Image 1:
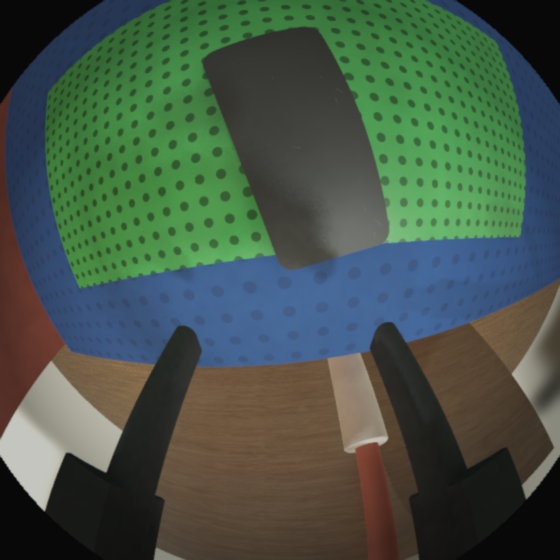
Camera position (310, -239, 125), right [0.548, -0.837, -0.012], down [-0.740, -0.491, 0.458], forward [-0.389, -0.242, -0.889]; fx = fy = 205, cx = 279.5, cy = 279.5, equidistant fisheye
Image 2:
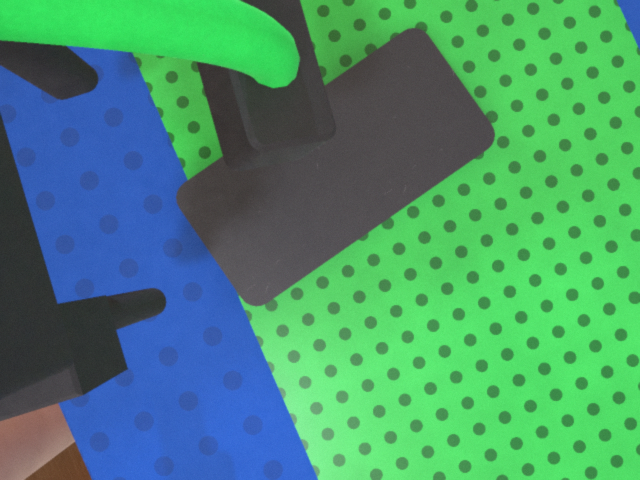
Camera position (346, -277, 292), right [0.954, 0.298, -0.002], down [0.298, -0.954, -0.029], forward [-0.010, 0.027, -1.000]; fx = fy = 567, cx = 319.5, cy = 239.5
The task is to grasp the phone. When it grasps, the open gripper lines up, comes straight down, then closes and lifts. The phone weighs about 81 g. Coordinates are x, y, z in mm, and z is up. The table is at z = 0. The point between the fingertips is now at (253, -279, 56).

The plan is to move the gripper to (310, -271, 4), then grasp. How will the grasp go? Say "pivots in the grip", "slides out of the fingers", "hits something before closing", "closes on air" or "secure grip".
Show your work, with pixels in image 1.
Open fingertips: (254, 214) and (390, 217)
Their height above the table: 4 mm
Way in: clear.
The fingers overlap it by 6 mm from their tips.
Width at the pads: 79 mm
Once gripped, the pads press on it about 15° from head-on.
Weight: about 81 g
Center of mass: (300, 134), 49 mm horizontally from the middle of where it's gripped
The pads can hold that.
Answer: secure grip
